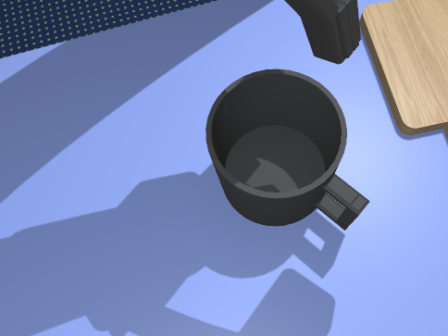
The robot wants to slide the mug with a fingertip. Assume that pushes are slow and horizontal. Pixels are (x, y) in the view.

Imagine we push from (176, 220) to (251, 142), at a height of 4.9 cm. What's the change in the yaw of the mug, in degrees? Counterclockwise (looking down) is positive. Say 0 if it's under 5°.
-25
